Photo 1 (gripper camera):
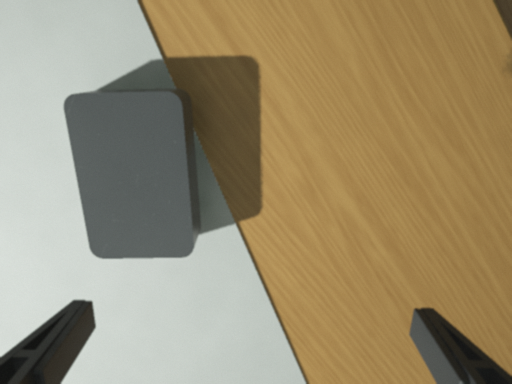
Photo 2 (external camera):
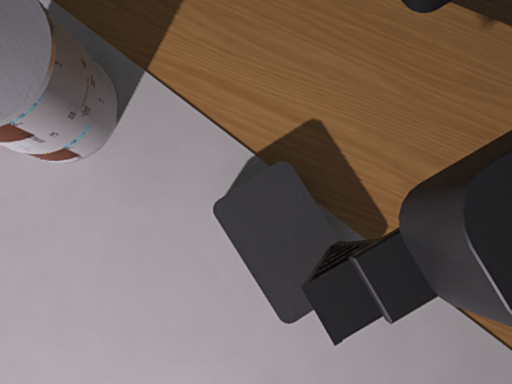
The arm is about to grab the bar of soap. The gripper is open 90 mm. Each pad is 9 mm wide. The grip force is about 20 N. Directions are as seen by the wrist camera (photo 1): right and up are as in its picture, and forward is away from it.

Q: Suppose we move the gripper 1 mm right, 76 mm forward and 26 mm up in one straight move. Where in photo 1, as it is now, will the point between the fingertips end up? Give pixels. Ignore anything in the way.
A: (255, 212)

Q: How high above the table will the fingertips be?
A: 33 mm

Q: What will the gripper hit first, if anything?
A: Nothing
